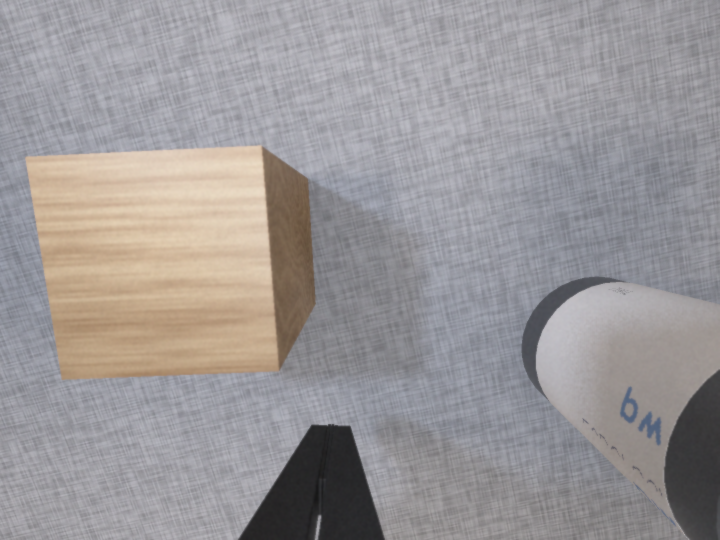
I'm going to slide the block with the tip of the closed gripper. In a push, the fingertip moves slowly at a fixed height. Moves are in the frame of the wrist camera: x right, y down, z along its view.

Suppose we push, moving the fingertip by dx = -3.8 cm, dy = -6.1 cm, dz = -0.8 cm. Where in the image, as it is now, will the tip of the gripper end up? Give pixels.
[221, 277]

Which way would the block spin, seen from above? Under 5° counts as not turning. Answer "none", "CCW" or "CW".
none

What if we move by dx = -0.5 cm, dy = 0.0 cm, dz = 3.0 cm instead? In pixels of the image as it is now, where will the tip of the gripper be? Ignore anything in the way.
[325, 409]
